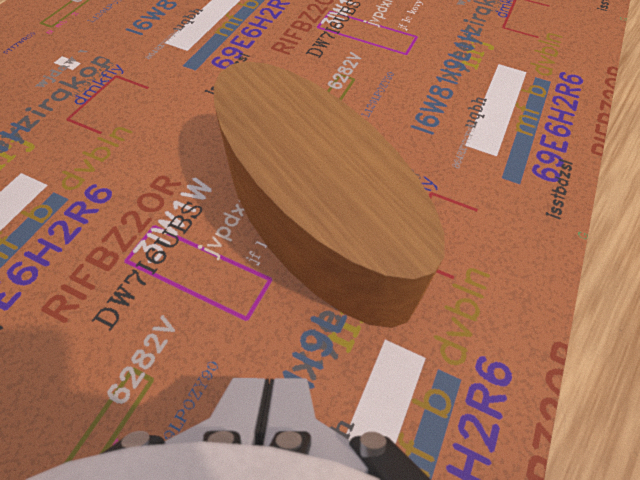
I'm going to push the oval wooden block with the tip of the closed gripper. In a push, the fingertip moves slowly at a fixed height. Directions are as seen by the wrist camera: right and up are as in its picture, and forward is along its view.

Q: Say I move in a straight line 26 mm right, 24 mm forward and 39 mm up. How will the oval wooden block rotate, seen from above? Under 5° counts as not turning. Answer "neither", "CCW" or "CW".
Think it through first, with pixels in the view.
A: The push goes from (270, 406) to (365, 243).
In the view, it goes mostly up.
The center of mass is at (315, 188). Projected to the push's height, it's at (316, 166).
The push's line passes right of the center of mass.
Pushing up, right of the center of mass, turns it counterclockwise.
Answer: CCW
